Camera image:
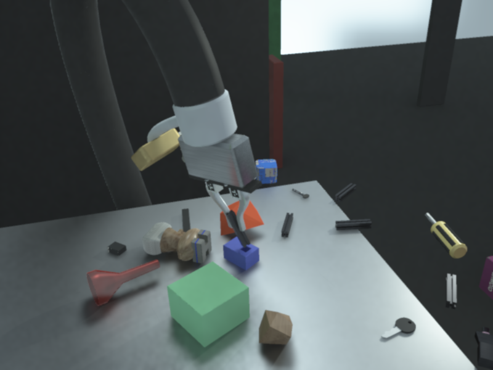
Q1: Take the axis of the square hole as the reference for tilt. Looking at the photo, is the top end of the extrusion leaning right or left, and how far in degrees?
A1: Left, 22°
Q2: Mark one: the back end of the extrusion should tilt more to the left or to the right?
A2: right
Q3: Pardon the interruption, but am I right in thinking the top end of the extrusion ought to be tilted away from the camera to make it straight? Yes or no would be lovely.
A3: No
